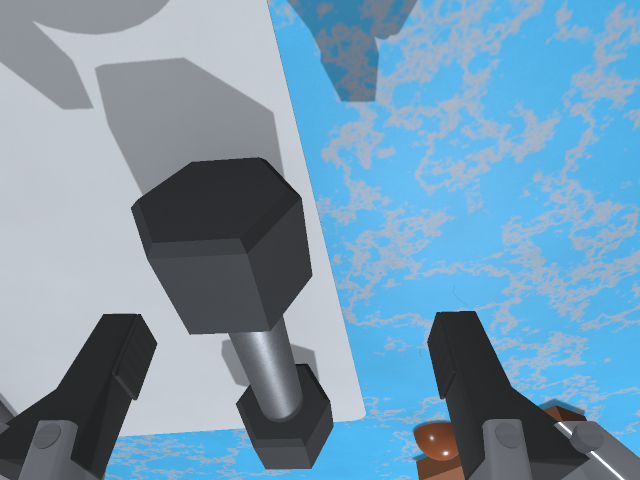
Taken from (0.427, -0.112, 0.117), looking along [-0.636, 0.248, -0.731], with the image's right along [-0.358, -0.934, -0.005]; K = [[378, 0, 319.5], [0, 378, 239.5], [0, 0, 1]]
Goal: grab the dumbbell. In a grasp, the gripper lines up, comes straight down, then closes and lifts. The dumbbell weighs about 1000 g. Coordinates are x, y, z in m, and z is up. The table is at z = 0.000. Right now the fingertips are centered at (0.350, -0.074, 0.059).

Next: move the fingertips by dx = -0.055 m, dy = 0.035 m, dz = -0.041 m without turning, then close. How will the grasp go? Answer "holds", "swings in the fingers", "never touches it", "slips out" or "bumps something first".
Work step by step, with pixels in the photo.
Open fingertips: (193, 331) and (356, 330)
Their height above the table: 0.018 m
Way in: clear.
The fingers overlap it by 0.017 m from their tips.
Width at the pads: 0.024 m
Once gripped, the pads press on it head-on.
Weight: about 1000 g
Center of mass: (265, 353), 0.010 m horizontally from the middle of where it's gripped
The pads can hold that.
Answer: holds

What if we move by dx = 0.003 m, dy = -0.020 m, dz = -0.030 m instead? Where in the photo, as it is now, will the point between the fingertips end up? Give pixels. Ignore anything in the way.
(351, 225)

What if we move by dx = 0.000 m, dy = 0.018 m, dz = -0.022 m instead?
(242, 281)

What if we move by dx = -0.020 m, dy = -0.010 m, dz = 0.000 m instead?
(346, 357)

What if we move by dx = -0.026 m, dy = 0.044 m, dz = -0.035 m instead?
(223, 309)
